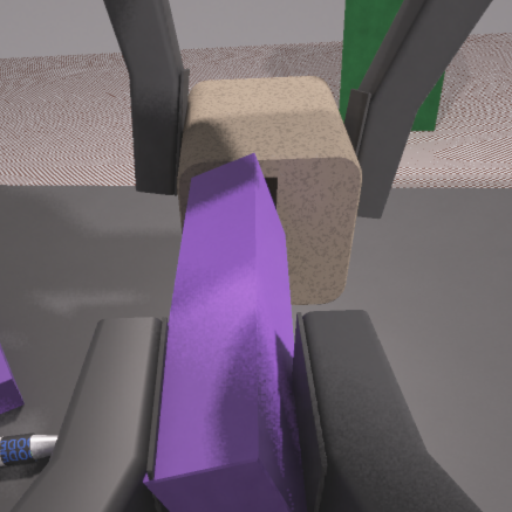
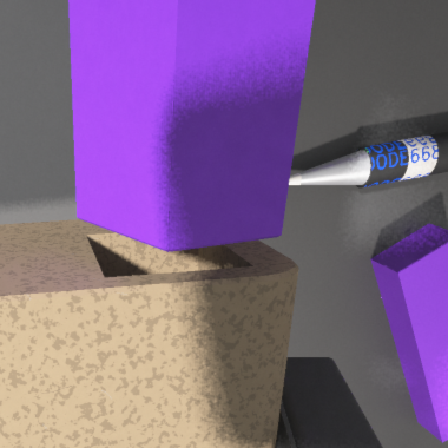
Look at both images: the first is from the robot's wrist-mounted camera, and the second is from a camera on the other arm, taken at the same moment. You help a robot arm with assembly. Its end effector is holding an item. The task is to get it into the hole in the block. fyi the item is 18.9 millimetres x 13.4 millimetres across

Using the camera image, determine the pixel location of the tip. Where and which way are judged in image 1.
(240, 206)
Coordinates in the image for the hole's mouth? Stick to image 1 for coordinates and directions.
(240, 225)
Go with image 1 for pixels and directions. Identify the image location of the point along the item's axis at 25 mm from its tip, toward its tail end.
(238, 276)
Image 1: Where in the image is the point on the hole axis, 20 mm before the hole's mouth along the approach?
(242, 278)
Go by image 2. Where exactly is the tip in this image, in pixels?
(171, 227)
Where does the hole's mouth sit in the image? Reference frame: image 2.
(159, 248)
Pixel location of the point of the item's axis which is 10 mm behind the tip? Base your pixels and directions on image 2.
(176, 120)
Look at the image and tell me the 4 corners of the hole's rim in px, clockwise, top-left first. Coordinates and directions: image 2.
(86, 234), (199, 227), (254, 266), (104, 277)
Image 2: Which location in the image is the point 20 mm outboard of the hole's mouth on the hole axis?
(159, 46)
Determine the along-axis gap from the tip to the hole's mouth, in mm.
4 mm
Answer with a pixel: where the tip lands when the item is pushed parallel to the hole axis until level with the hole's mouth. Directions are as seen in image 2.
(170, 261)
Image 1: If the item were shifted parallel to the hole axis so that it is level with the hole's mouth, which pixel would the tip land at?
(239, 198)
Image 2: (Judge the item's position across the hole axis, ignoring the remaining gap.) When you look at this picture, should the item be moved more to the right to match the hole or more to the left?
left
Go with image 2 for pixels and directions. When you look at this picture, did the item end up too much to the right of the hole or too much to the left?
right
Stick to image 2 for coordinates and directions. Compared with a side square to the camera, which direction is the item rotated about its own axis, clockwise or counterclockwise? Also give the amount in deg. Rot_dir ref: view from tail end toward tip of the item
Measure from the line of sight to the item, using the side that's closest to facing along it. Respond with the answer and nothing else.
Counterclockwise, 34.0°
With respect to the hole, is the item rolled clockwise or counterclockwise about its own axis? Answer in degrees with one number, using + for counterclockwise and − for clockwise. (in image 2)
+20.7
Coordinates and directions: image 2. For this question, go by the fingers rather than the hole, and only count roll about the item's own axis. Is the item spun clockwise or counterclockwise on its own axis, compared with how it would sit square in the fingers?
Counterclockwise
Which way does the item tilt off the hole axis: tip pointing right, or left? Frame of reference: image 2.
Left
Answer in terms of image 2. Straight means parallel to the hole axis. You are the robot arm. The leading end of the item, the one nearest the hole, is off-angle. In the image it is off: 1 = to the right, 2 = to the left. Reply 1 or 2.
2
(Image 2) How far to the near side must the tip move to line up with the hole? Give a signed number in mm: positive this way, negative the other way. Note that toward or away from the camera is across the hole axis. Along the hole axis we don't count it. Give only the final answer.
-6
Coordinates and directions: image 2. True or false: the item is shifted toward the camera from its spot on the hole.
True
